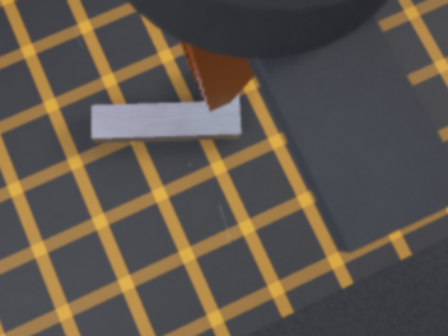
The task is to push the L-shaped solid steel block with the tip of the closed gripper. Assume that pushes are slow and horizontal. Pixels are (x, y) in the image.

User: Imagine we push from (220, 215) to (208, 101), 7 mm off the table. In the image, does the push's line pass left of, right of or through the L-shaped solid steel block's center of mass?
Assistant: Right of it

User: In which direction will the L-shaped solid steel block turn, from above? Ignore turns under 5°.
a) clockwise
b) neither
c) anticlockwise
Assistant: c
